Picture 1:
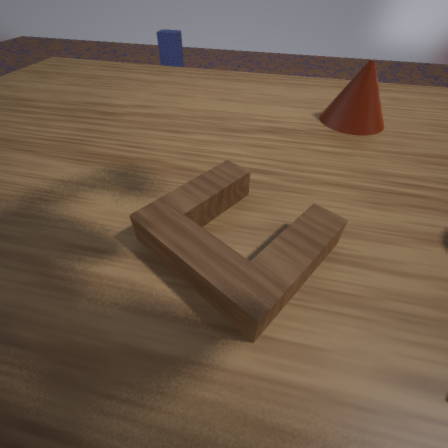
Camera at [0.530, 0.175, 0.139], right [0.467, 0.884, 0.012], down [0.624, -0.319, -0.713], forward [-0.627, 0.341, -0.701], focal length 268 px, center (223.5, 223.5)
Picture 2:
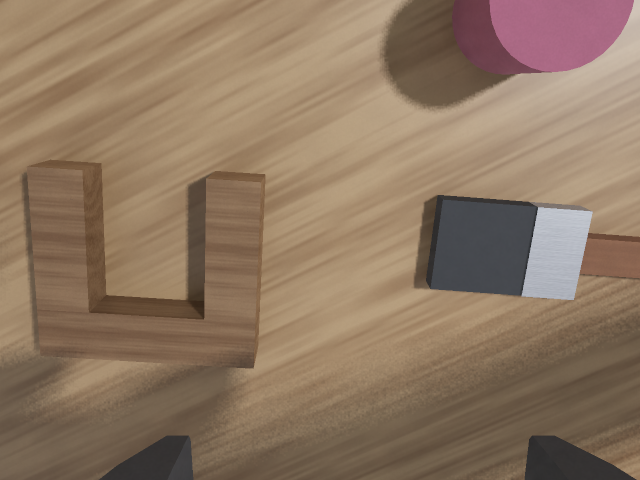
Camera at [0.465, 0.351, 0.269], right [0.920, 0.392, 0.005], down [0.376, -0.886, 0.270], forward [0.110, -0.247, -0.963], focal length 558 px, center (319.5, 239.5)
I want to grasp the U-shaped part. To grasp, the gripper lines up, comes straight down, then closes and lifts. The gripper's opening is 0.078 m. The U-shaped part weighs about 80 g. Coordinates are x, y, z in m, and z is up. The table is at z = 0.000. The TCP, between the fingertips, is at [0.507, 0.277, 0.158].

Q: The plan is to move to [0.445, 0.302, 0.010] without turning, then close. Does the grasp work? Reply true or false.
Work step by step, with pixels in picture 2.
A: Open fingertips: [152, 166] and [320, 167]
Their height above the table: 0.010 m
Way in: clear.
The fingers overlap it by 0.013 m from their tips.
Width at the pads: 0.024 m
Once gripped, the pads press on it head-on.
Weight: about 80 g
Center of mass: [153, 280], 0.067 m horizontally from the middle of where it's gripped
The pads can hold that.
Answer: true
